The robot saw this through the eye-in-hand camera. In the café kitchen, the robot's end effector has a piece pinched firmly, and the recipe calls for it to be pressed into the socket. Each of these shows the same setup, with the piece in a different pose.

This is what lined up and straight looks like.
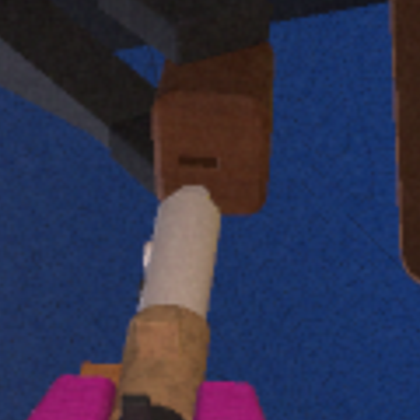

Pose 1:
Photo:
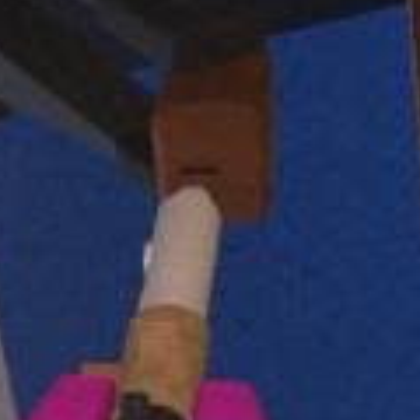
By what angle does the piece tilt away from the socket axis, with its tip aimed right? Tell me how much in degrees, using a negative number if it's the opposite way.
0.0

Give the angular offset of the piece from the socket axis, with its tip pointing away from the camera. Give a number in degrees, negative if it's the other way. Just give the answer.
0.0

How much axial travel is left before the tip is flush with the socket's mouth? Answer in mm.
7.1 mm
